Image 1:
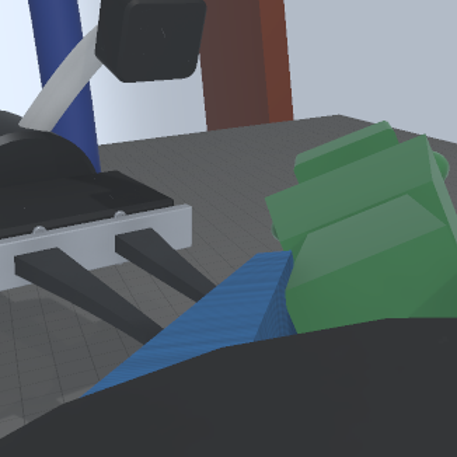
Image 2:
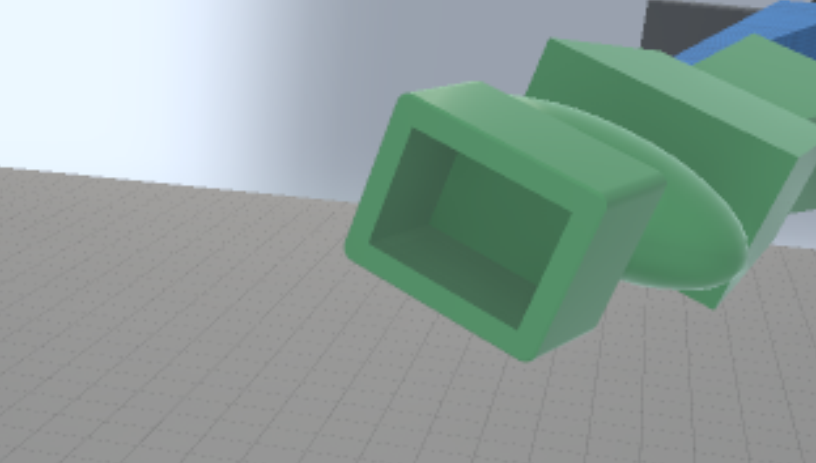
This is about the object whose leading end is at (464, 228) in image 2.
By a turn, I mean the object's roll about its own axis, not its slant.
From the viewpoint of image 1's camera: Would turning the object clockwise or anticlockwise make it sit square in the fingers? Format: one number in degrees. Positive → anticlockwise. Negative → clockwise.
-17
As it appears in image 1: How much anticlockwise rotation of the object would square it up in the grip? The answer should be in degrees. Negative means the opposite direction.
-17
